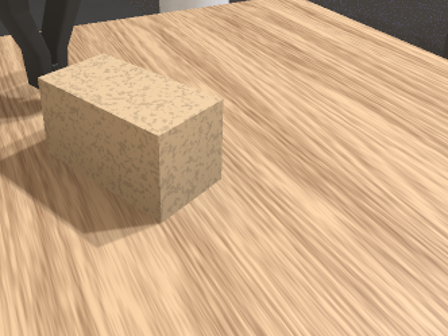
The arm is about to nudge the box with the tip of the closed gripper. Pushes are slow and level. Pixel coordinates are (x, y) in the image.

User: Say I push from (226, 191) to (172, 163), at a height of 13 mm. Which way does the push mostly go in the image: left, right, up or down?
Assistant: left

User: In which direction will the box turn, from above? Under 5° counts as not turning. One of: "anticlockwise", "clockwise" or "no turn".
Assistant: no turn
